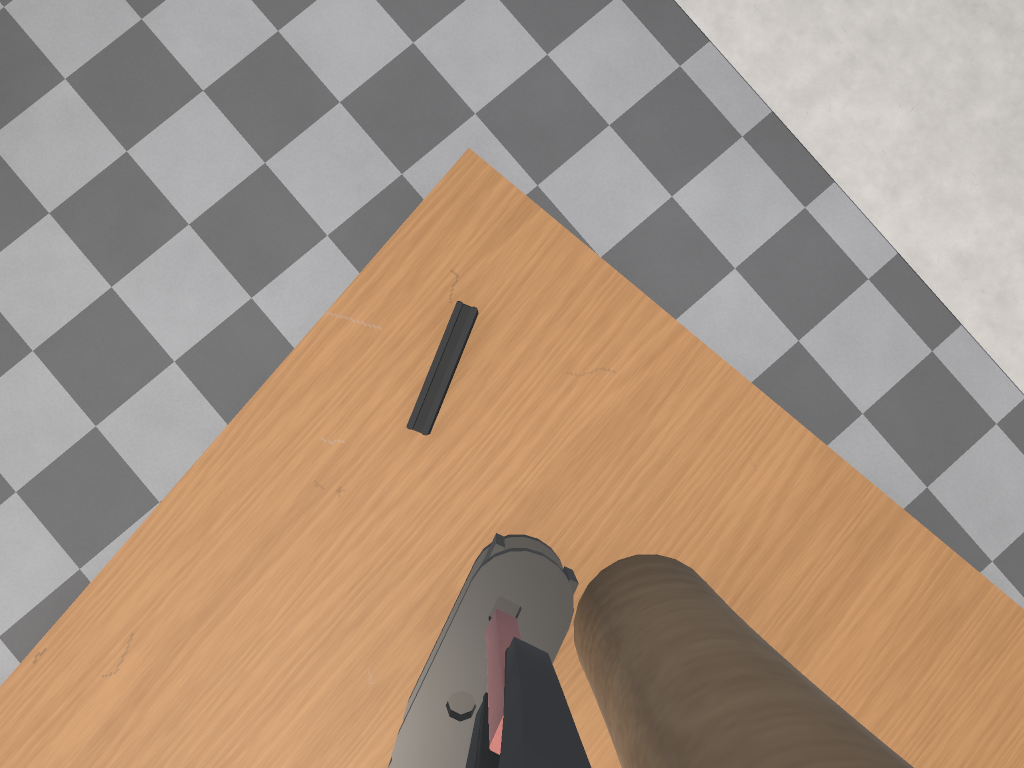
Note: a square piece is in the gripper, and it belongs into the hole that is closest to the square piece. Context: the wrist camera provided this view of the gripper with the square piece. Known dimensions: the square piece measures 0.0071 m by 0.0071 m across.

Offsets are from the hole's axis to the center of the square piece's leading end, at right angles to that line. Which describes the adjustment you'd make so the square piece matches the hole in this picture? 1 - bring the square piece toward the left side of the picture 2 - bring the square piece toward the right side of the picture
2
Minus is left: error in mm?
-1.0 mm
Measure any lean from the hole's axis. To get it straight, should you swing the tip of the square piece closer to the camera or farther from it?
closer
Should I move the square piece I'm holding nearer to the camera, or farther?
I should move it nearer.
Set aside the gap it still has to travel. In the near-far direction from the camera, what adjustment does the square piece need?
Move it nearer the camera.
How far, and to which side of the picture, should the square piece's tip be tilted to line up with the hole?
2° to the right
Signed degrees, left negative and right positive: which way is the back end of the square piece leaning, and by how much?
+2°
